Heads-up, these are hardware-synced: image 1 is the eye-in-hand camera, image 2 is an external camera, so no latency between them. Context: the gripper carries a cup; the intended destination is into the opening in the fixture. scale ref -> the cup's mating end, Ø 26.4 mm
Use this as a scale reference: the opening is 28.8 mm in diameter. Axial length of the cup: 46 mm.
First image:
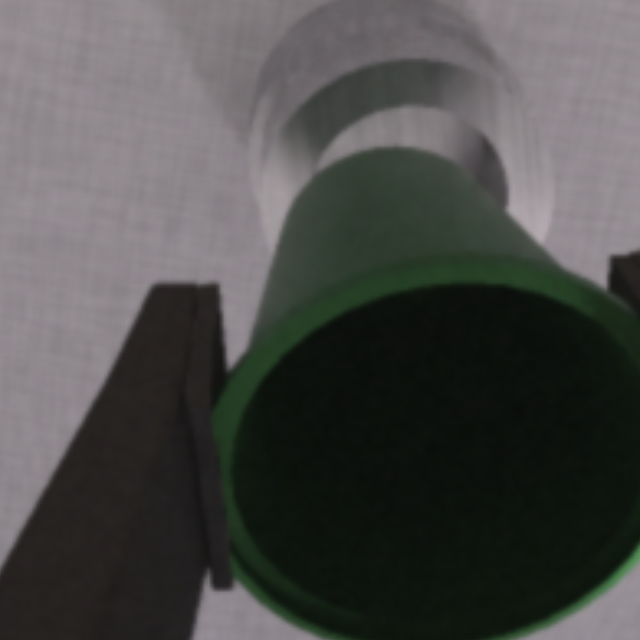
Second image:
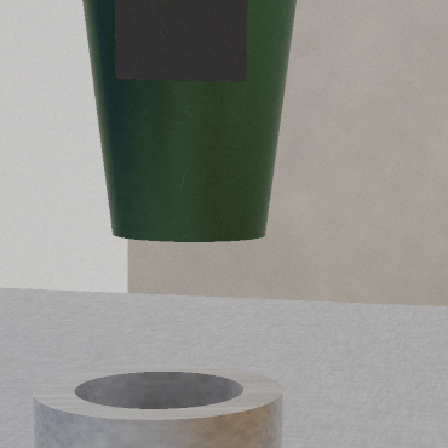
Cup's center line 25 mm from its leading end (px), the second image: (190, 89)
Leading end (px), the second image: (189, 234)

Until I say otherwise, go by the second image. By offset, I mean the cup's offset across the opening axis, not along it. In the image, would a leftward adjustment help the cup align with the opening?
Yes

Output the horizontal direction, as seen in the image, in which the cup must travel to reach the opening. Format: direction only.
left
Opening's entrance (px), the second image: (159, 389)

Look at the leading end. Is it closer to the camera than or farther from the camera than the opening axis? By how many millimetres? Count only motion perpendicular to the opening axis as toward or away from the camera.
Farther, 5.0 mm
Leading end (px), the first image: (390, 250)
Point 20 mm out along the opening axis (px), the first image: (428, 261)
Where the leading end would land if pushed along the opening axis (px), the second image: (189, 382)
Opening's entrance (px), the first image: (409, 202)
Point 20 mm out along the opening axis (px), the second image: (159, 274)
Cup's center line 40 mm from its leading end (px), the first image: (440, 441)
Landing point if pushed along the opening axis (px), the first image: (371, 173)
